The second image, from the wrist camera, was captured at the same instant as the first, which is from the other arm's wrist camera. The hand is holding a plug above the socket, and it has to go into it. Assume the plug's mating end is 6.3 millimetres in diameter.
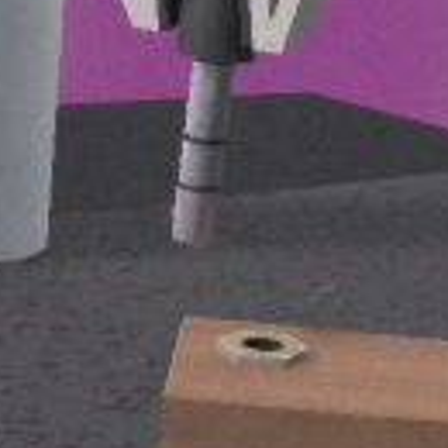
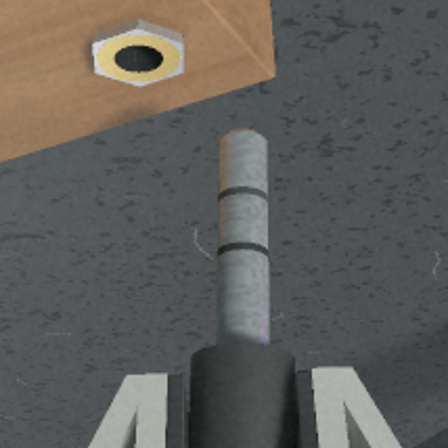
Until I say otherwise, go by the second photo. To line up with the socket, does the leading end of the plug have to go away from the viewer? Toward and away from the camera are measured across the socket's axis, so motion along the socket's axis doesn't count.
Yes
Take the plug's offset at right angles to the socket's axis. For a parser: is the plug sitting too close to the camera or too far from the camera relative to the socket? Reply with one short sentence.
It is too close to the camera.
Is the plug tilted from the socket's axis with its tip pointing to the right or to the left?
Right
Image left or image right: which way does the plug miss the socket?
Image right
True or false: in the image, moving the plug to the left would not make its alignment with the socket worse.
True
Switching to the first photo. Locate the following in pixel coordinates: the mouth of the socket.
(263, 344)
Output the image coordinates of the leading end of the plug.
(191, 243)
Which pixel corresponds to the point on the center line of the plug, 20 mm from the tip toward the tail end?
(207, 118)
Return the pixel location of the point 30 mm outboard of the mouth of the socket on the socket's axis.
(281, 155)
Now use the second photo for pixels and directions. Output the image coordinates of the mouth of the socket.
(138, 58)
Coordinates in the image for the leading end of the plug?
(242, 136)
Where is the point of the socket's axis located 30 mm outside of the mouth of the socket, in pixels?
(136, 258)
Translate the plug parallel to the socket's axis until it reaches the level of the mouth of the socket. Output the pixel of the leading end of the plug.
(238, 53)
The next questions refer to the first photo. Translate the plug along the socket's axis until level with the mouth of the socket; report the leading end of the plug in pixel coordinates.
(183, 325)
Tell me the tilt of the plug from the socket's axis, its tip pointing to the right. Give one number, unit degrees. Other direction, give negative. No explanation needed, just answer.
-2
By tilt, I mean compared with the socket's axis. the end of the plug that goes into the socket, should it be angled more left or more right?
right
